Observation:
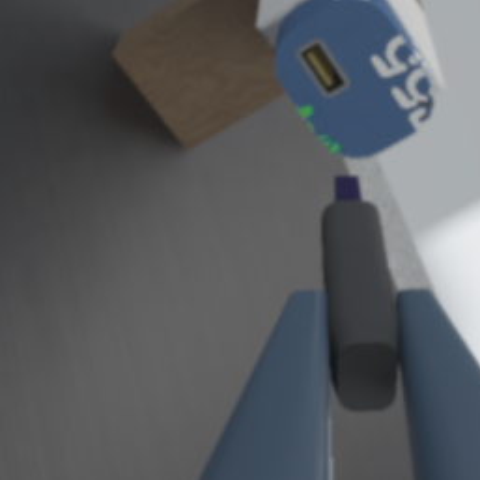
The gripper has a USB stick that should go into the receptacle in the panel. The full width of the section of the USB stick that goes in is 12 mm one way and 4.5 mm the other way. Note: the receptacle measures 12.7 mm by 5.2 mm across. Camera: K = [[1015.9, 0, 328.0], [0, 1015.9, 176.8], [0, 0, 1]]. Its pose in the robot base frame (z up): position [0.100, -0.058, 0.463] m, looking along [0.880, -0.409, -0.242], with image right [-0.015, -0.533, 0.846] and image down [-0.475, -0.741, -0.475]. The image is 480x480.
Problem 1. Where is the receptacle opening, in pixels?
(323, 68)

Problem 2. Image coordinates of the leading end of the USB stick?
(346, 203)

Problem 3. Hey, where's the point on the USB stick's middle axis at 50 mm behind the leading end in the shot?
(366, 370)

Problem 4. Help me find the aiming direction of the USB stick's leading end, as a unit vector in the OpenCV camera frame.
[-0.04, -0.45, 0.89]

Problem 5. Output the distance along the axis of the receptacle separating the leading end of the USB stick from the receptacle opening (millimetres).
65.2 mm

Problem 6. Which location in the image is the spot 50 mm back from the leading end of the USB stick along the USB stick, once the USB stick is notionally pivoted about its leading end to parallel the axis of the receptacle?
(357, 379)

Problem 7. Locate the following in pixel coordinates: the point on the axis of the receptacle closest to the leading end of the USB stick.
(326, 203)

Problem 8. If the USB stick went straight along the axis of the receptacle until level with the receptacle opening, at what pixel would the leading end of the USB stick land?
(338, 69)

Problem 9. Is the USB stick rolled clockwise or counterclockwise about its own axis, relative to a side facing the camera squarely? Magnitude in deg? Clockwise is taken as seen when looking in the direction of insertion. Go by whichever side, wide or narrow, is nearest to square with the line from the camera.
Clockwise, 6°

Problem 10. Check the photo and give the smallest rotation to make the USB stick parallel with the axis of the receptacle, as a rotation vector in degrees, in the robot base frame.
[0, -2, 1]

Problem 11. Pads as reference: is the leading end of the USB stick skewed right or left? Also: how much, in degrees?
Left, 1°

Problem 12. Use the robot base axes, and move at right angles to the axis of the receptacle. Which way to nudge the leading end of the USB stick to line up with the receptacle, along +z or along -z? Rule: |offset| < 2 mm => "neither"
-z

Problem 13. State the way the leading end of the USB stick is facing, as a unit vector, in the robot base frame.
[1.00, -0.01, -0.04]

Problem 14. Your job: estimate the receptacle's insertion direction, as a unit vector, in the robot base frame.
[1.00, 0.00, 0.00]

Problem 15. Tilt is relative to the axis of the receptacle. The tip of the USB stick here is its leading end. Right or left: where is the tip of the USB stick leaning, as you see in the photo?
left

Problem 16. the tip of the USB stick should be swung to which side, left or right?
right

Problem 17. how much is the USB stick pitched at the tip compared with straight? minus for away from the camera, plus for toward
-2°

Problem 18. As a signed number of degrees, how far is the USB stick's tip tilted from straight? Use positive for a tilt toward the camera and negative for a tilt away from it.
-2°

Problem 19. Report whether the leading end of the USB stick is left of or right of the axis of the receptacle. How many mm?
Right, 3.7 mm

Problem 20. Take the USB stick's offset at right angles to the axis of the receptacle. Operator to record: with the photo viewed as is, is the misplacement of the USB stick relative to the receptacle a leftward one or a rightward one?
Rightward

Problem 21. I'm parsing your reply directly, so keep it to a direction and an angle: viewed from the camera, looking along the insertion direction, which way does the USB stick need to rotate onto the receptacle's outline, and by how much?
counterclockwise 32°

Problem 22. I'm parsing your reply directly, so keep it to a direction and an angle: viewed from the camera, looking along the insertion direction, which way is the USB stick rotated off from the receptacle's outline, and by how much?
clockwise 32°

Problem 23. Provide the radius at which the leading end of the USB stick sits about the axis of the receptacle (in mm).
3.7 mm
